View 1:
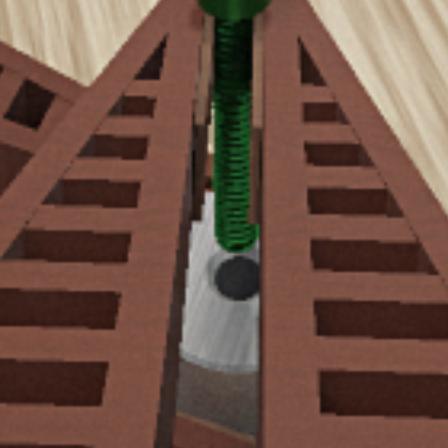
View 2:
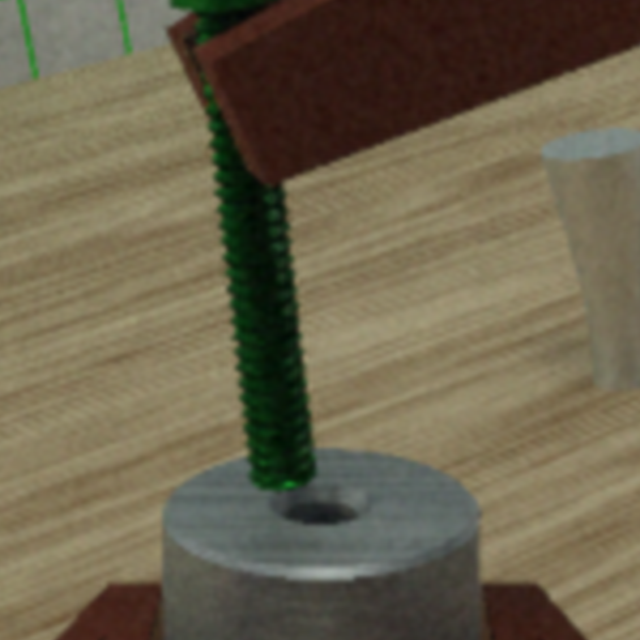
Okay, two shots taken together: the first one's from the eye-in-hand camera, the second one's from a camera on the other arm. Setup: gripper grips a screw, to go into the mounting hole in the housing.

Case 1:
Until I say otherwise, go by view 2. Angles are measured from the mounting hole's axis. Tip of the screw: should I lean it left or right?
Left.
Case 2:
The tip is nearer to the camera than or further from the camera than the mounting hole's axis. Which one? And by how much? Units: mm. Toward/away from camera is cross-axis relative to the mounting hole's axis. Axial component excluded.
Nearer, 0.9 mm
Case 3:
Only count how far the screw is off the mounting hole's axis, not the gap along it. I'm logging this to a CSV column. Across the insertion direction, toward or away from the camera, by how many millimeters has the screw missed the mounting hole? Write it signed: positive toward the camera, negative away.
0.9
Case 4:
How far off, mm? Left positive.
2.1 mm
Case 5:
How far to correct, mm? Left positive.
-2.1 mm
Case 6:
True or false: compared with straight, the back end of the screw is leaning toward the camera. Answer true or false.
true
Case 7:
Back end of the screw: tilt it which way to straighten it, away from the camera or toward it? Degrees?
Away from the camera, 2°
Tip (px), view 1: (236, 237)
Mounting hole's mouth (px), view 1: (239, 273)
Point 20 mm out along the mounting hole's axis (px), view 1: (240, 123)
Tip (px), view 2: (284, 478)
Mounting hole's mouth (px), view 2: (321, 503)
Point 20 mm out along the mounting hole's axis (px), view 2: (320, 160)
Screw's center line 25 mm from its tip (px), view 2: (233, 44)
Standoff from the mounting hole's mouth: 1.9 mm
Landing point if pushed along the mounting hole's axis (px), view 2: (284, 510)
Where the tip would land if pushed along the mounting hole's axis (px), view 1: (236, 250)
